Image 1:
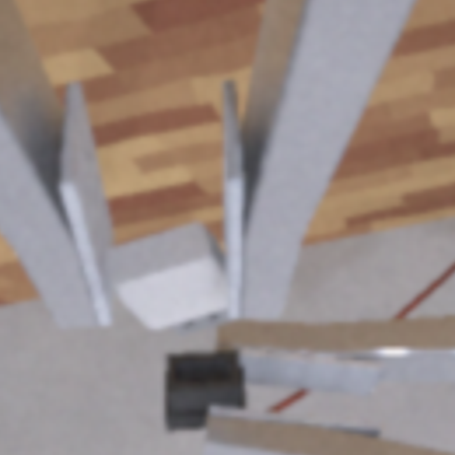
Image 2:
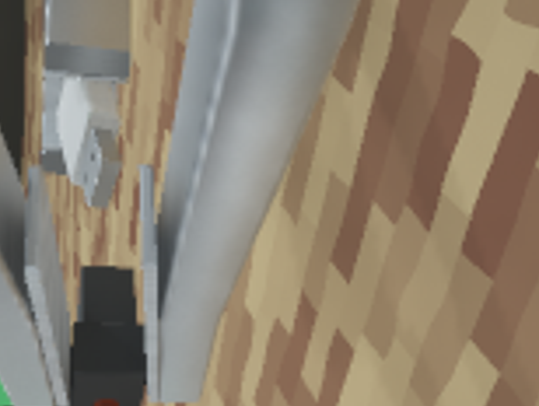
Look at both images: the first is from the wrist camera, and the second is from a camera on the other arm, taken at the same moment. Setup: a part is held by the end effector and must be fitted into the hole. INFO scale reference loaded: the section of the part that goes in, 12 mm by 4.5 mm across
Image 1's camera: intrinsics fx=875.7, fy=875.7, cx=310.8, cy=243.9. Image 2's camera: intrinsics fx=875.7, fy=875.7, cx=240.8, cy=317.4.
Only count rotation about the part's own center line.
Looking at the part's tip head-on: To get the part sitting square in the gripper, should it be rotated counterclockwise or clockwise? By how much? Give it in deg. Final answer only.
Counterclockwise, 12°
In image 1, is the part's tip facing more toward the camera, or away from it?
Away
